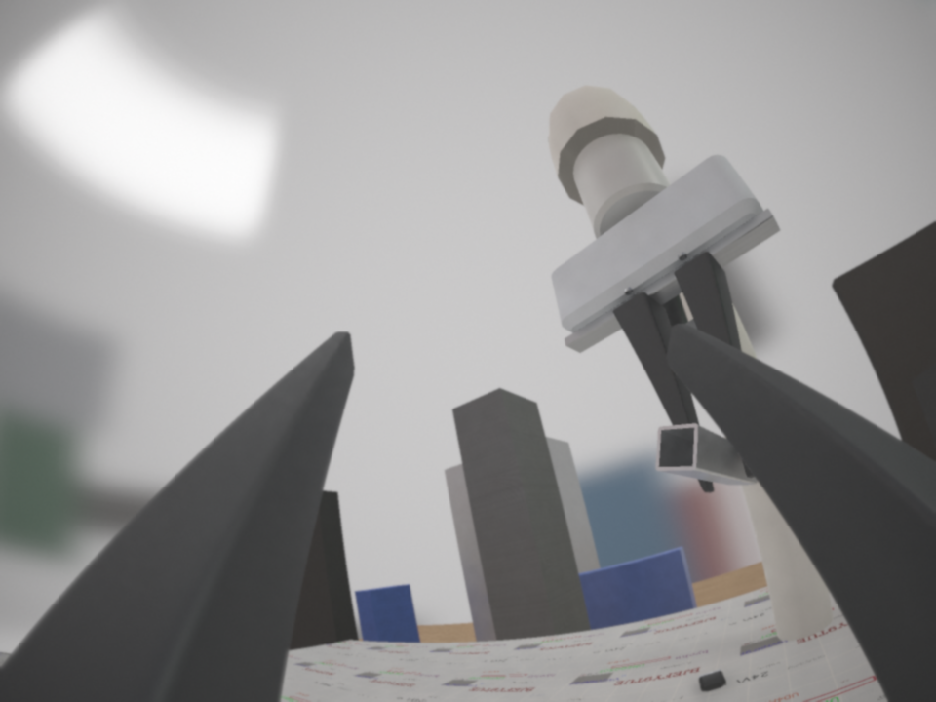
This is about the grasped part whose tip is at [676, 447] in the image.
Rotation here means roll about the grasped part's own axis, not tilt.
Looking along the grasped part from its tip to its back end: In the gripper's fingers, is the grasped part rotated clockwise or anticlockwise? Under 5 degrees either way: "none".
Clockwise
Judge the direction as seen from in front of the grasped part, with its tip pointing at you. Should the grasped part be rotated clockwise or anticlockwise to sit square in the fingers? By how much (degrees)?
18 degrees anticlockwise
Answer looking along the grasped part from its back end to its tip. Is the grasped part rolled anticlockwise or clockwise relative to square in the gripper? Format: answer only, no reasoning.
Anticlockwise
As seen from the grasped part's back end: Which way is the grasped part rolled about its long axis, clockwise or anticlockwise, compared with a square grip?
Anticlockwise
